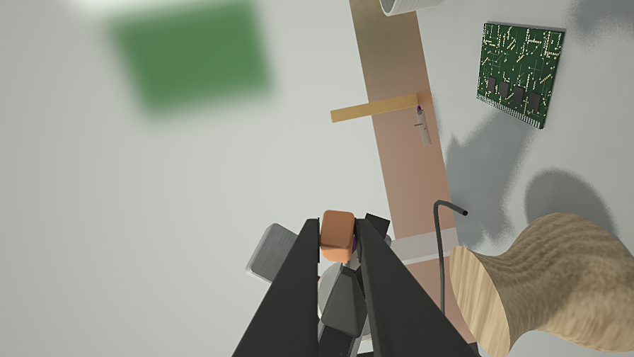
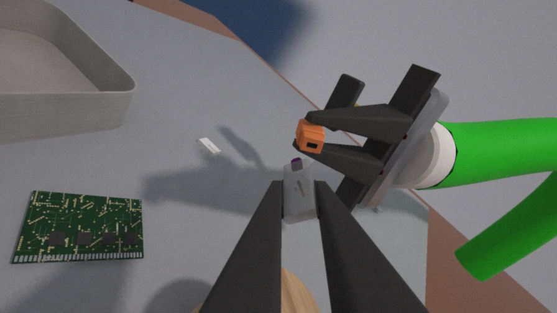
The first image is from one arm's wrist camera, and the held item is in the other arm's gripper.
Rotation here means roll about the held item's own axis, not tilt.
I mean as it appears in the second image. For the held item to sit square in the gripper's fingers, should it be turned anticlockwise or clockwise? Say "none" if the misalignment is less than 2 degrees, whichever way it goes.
clockwise
